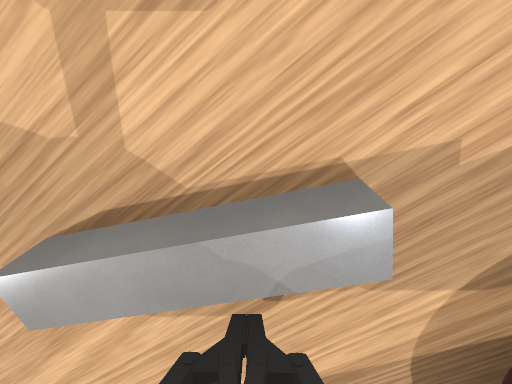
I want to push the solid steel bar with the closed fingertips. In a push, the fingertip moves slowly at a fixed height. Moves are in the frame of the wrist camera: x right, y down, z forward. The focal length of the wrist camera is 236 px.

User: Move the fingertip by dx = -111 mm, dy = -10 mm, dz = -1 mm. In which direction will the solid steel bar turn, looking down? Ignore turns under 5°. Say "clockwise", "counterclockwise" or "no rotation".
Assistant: no rotation

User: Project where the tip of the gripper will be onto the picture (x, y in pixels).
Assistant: (18, 301)
